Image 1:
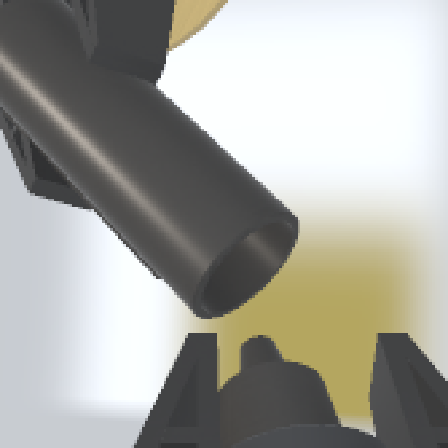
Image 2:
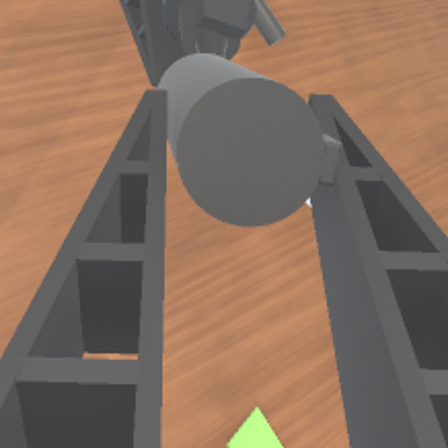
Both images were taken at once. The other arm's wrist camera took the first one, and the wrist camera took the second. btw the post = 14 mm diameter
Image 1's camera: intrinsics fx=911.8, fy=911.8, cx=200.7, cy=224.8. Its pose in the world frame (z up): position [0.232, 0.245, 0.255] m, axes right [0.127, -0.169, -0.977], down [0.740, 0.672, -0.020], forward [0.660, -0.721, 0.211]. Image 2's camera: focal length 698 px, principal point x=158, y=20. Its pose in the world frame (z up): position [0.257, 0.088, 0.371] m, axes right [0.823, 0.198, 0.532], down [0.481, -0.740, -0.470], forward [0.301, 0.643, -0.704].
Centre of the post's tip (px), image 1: x=257, y=347
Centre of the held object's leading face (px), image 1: x=248, y=268
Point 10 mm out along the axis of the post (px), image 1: x=242, y=288
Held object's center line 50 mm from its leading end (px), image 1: x=30, y=50
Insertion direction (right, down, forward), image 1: [0.14, 0.65, -0.75]
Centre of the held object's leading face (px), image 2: x=202, y=99
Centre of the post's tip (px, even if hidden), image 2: x=212, y=64
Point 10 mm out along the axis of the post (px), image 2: x=214, y=96
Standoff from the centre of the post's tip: 11 mm
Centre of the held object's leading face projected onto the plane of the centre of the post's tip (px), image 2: x=200, y=63
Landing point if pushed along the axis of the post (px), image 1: x=265, y=334
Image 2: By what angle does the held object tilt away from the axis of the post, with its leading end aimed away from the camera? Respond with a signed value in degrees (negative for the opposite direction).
33
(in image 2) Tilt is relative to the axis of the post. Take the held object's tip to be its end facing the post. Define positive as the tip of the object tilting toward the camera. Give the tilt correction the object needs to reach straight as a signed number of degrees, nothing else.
33
